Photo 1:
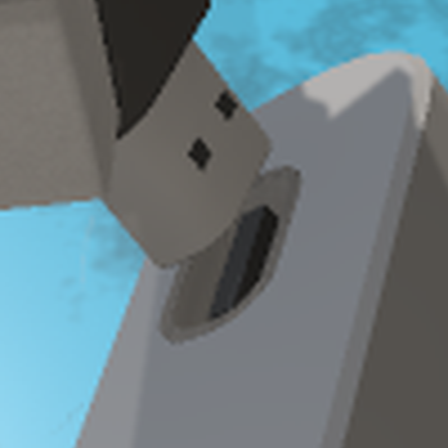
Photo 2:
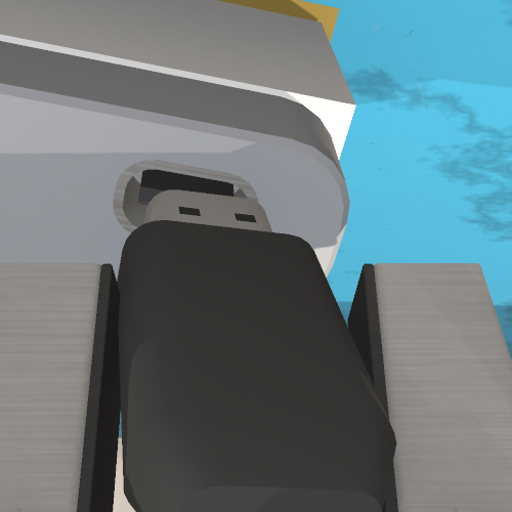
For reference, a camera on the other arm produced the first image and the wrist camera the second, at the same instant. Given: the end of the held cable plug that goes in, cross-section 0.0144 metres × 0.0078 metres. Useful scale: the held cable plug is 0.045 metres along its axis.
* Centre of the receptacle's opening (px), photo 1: (230, 252)
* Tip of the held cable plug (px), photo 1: (215, 204)
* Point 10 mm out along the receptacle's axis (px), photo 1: (147, 157)
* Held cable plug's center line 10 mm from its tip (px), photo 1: (132, 100)
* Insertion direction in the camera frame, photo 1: [0.63, 0.61, 0.48]
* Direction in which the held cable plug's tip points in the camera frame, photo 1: [0.62, 0.68, 0.38]
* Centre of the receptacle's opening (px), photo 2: (186, 206)
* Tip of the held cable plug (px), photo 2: (205, 222)
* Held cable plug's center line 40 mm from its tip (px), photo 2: (265, 482)
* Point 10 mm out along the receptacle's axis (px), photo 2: (183, 250)
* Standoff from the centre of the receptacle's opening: 2.9 mm
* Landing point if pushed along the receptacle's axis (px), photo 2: (205, 210)
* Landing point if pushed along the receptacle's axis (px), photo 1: (238, 230)
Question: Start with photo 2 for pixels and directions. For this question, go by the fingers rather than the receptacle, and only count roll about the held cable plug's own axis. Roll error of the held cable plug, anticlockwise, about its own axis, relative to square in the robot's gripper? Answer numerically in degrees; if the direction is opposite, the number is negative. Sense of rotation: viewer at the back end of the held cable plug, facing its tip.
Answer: -12
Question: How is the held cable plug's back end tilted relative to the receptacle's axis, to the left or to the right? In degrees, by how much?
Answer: Right, 7°
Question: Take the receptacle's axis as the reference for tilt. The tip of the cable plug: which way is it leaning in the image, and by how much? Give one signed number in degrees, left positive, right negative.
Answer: 7°
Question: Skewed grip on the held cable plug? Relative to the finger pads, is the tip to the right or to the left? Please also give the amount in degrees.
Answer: Left, 8°
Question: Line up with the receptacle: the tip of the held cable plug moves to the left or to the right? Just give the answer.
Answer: Left
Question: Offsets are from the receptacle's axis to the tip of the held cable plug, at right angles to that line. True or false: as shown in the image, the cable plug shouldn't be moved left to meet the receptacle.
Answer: False
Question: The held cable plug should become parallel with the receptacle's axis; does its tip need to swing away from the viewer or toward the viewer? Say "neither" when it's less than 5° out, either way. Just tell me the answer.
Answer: neither
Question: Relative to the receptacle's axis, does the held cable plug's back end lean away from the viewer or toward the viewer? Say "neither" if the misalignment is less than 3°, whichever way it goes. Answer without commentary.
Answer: neither
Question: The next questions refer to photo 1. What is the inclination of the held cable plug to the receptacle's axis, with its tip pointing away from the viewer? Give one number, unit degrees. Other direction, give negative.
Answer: -6
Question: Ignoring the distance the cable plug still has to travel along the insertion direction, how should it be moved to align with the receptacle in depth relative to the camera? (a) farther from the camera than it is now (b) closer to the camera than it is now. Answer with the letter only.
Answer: b
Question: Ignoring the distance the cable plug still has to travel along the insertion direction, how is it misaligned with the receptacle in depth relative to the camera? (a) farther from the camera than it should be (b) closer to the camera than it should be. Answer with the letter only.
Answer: a
